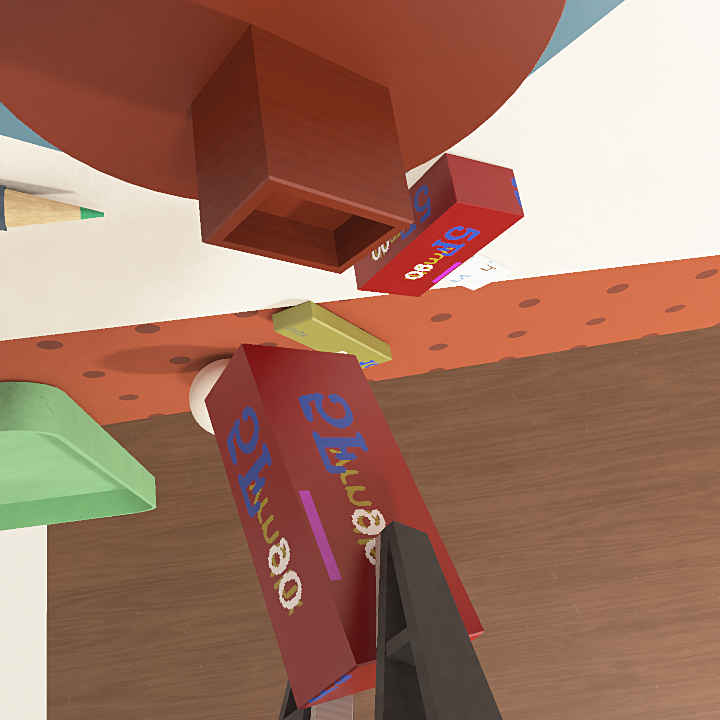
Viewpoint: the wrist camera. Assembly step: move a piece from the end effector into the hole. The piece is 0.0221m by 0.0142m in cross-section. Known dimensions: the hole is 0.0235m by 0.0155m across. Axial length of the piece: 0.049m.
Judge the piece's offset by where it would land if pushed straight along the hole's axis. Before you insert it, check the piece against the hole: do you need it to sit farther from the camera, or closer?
Closer

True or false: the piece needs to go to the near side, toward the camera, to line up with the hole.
True

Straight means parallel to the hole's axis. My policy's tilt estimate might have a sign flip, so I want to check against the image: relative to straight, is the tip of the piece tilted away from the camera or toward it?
The tip is tilted away from the camera.

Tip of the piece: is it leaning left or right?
Left.

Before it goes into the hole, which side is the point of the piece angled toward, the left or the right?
It's angled toward the left.

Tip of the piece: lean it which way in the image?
Right

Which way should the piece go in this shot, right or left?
It should go right.
